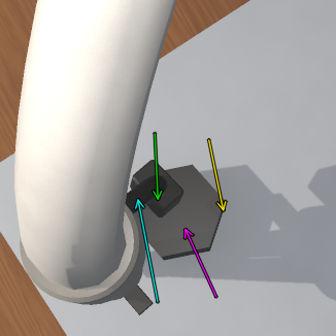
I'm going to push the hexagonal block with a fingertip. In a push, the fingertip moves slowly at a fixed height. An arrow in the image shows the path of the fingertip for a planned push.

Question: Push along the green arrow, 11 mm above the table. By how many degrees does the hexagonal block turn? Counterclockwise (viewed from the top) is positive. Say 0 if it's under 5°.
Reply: 21
